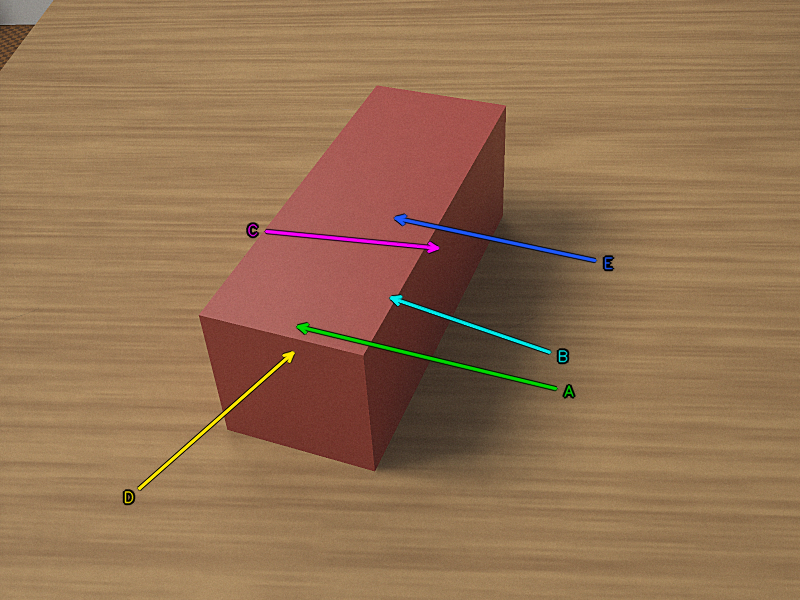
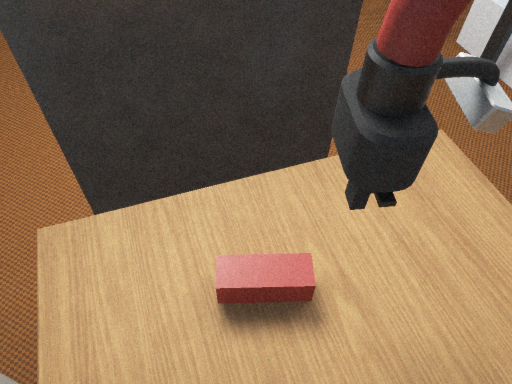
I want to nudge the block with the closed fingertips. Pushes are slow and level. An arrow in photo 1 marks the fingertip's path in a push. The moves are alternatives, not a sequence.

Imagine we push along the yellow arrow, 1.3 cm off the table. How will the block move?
It slides along with almost no turn.

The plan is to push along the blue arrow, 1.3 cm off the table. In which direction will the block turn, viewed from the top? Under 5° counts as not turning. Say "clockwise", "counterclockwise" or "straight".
counterclockwise
